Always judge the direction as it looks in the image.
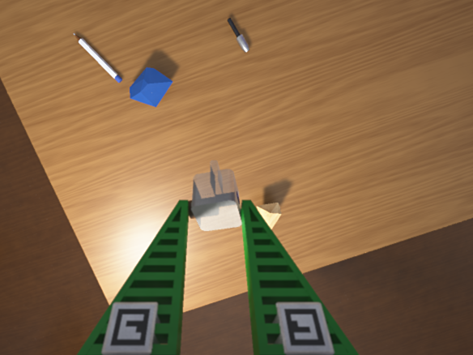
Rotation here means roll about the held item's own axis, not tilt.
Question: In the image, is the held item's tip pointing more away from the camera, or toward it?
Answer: Away

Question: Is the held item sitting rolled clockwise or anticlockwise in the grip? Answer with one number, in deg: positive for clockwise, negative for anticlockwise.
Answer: -14
